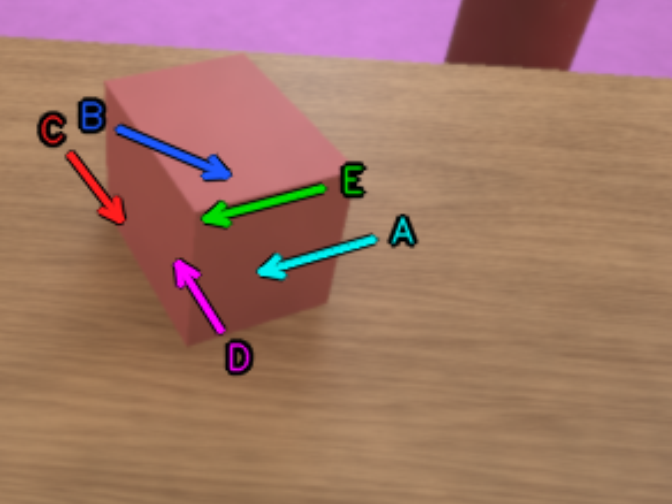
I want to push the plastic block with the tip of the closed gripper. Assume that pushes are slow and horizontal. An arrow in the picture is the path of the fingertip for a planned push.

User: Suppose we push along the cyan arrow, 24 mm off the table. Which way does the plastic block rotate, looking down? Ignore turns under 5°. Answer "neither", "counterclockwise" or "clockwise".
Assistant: clockwise

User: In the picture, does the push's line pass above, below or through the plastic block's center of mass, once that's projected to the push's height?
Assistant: Below it

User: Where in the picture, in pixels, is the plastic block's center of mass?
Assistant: (216, 193)

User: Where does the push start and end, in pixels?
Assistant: From (373, 239) to (262, 271)
